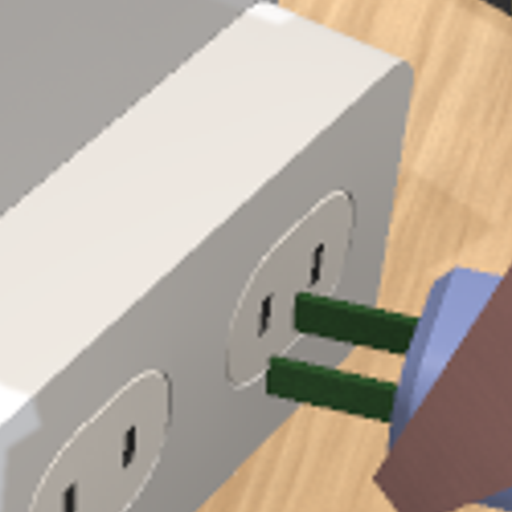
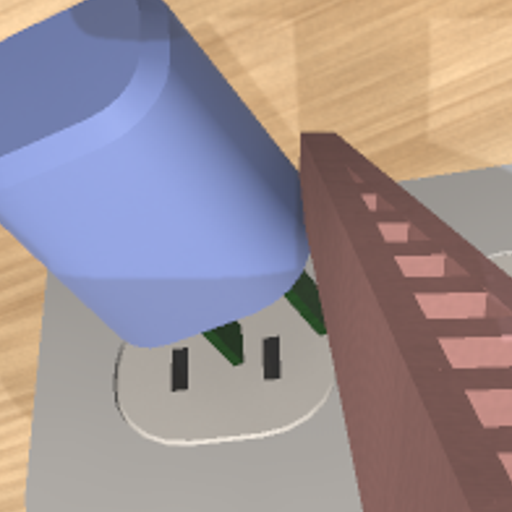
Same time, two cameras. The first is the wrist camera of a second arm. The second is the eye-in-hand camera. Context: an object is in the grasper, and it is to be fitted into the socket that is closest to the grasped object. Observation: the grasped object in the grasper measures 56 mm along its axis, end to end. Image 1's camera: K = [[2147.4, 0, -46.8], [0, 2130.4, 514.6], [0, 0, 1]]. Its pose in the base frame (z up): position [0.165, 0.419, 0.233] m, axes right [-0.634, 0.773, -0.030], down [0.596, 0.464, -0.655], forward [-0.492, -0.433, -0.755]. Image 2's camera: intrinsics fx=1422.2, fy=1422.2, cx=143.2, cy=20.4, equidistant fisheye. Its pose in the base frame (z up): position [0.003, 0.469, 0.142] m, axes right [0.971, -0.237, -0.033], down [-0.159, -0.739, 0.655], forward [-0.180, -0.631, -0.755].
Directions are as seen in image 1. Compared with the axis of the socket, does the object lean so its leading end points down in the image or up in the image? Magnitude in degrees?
14° down

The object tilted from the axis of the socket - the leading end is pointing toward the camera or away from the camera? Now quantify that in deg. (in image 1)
11° toward

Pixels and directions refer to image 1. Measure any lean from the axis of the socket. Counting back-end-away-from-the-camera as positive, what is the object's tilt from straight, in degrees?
11 degrees

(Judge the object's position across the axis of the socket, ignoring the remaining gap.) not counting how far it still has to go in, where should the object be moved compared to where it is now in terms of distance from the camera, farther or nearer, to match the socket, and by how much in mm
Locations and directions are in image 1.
farther, 4.9 mm

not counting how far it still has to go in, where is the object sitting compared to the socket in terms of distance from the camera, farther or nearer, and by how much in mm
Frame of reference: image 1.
nearer, 4.9 mm
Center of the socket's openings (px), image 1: (291, 289)
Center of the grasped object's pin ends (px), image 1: (281, 342)
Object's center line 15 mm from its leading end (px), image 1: (390, 367)
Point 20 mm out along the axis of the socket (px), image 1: (417, 352)
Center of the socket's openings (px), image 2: (225, 363)
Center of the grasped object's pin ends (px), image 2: (281, 332)
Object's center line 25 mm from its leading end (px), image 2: (187, 230)
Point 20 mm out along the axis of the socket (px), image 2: (194, 274)
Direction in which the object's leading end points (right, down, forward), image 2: [0.52, 0.64, 0.57]
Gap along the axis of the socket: 4.1 mm
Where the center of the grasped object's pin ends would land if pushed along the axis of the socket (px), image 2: (286, 349)
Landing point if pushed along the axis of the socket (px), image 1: (256, 329)

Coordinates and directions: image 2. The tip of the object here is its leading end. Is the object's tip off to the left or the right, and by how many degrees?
The right, 17°
